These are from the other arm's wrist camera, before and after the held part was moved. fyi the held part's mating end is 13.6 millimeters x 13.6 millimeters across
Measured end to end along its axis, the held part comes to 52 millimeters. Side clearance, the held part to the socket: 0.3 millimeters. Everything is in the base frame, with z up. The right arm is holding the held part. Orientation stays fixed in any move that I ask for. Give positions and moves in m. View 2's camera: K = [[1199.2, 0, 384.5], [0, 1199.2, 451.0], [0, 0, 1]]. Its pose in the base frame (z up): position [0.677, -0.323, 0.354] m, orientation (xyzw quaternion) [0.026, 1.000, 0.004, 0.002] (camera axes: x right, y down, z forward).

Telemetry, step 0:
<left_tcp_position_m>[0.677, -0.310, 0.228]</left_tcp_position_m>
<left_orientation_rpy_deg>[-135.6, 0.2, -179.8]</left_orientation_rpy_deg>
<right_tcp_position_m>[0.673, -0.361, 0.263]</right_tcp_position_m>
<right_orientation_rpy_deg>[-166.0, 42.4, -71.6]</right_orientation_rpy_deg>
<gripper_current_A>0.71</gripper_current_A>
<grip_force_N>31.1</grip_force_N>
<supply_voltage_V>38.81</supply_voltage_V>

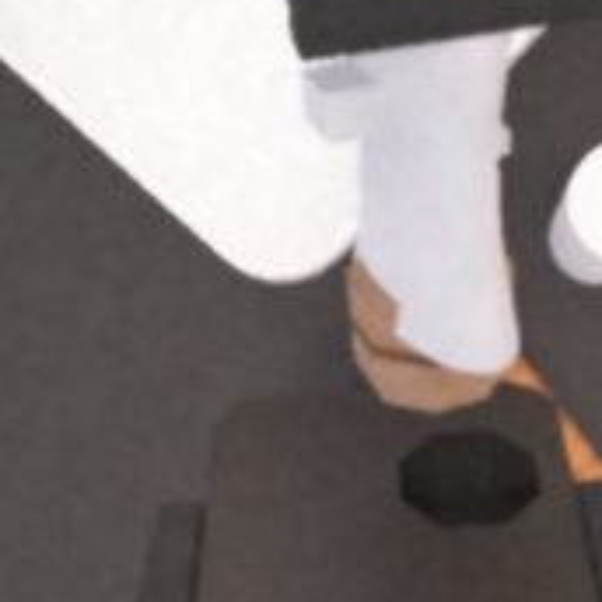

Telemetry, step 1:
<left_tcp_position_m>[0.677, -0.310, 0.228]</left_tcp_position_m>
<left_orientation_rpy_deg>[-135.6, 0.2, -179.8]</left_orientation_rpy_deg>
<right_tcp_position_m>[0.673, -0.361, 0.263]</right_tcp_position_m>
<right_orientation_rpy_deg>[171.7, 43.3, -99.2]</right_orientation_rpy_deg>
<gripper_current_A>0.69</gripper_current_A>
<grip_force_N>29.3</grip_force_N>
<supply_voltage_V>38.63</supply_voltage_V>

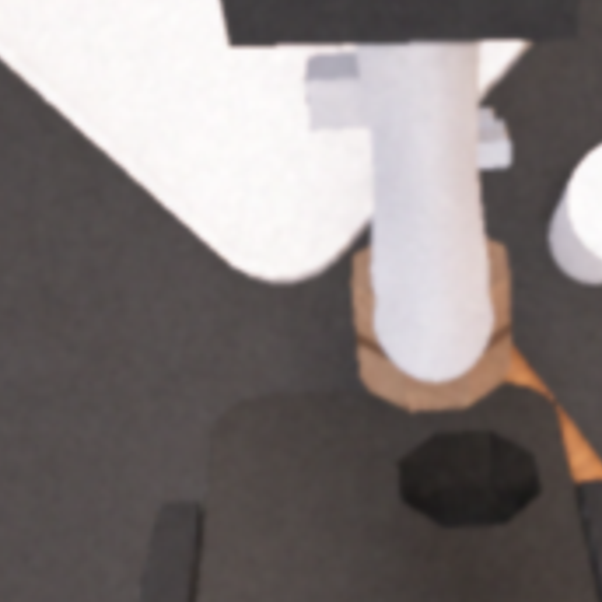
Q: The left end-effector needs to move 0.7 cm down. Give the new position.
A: [0.677, -0.310, 0.221]
